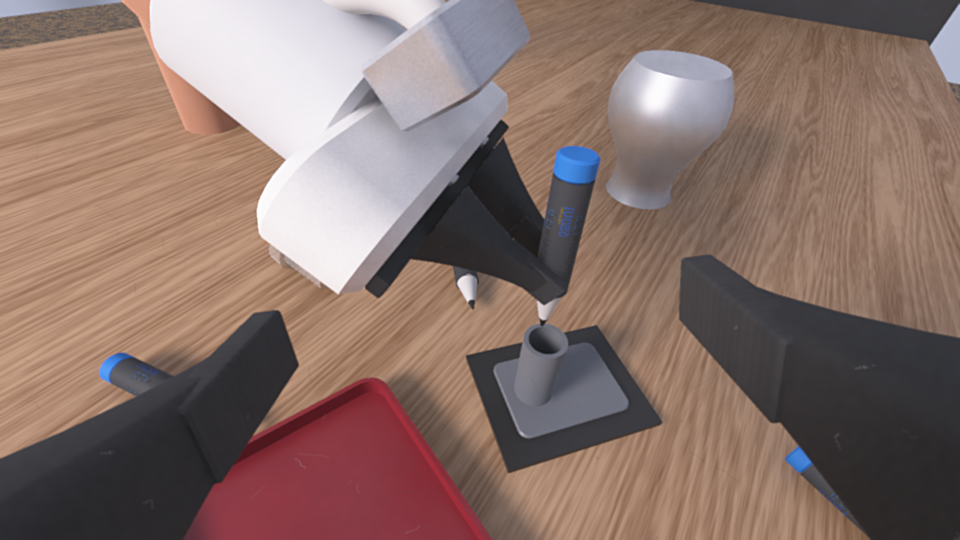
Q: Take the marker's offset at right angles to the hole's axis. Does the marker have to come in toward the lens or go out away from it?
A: in
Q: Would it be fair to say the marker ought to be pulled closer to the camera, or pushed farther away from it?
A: pulled
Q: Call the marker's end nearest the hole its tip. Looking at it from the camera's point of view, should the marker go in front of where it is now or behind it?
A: front
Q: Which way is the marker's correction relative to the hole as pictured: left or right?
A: Right
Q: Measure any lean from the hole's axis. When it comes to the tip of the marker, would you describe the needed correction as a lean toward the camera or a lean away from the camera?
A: Away
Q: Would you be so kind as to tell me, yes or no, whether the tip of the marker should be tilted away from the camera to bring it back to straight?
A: Yes
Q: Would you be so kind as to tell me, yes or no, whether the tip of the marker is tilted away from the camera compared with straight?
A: No
